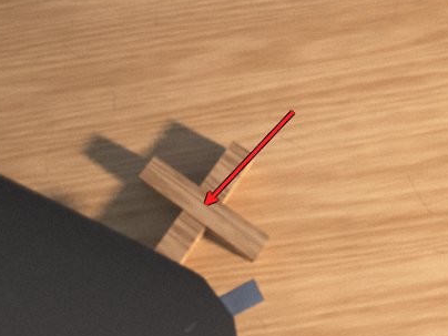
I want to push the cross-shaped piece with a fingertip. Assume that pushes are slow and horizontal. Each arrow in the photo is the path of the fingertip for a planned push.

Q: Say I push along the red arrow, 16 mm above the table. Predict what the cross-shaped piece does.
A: It slides along with almost no turn.
